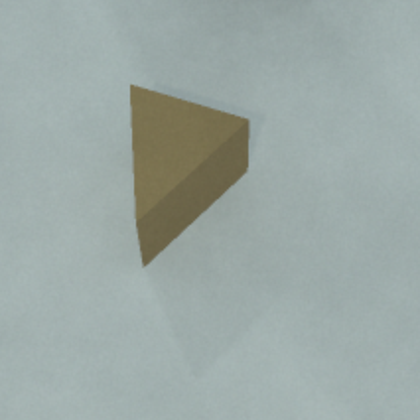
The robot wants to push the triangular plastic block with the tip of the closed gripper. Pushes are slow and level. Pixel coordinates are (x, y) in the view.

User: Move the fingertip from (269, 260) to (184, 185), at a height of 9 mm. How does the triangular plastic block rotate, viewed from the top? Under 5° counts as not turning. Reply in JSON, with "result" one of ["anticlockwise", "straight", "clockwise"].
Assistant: {"result": "straight"}
